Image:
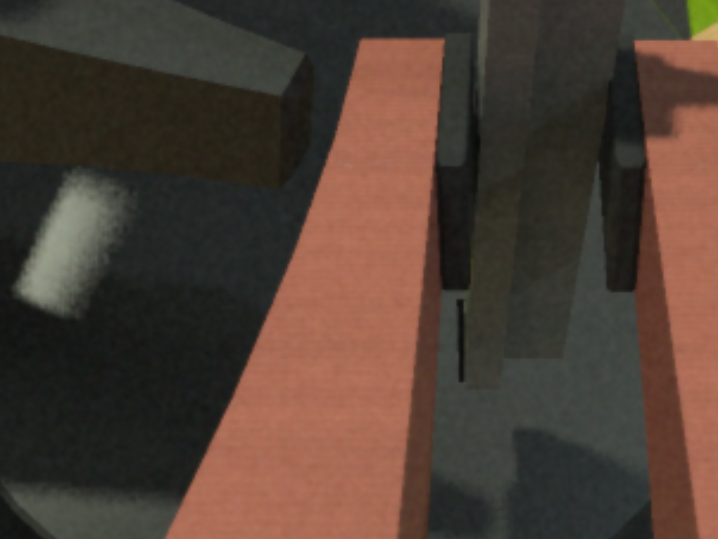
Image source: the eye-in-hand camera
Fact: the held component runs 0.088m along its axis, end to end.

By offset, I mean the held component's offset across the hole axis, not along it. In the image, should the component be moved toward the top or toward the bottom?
Top

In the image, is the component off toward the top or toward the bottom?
Bottom

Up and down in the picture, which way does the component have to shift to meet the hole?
Up

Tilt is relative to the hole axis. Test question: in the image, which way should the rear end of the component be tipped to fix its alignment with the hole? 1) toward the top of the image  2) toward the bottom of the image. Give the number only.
2

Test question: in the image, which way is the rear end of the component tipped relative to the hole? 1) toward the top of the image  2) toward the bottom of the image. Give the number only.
1

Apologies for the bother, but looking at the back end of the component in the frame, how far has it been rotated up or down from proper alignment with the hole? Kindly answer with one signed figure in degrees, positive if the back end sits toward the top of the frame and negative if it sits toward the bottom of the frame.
+15.4°

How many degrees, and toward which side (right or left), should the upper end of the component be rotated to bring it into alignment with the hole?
6.7° to the right

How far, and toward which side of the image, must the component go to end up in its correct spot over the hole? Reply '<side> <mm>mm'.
right 2.9mm
